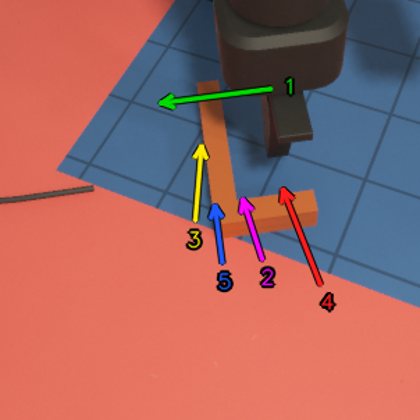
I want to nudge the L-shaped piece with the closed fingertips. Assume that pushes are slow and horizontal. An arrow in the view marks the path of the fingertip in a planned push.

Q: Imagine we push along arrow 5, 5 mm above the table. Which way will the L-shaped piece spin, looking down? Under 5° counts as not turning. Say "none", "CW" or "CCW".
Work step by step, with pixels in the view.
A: The push goes from (222, 262) to (214, 206).
In the view, it goes mostly up.
The center of mass is at (234, 171).
The push's line passes left of the center of mass.
Pushing up, left of the center of mass, turns it clockwise.
Answer: CW
